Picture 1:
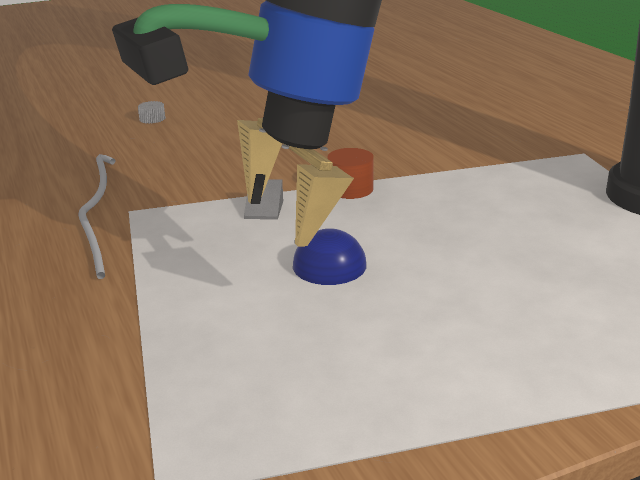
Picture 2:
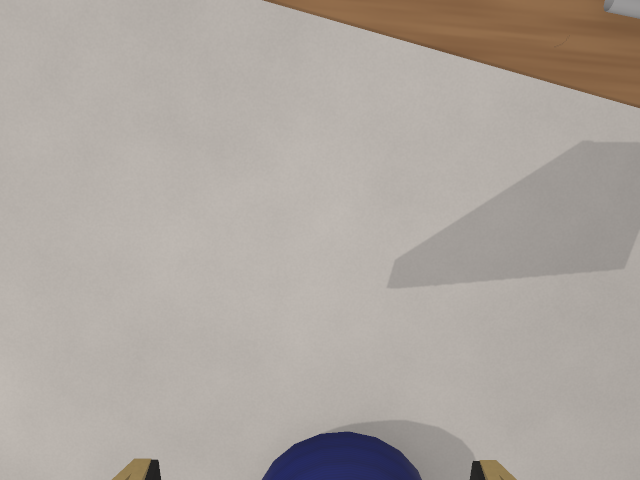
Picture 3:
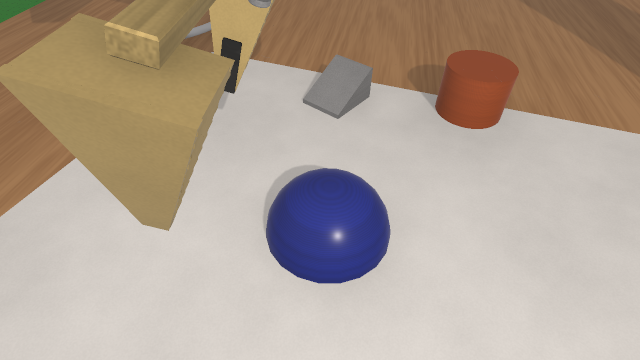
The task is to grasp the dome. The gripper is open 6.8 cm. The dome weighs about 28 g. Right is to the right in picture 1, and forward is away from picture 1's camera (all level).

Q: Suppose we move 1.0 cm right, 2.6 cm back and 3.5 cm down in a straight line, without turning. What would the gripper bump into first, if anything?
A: Nothing
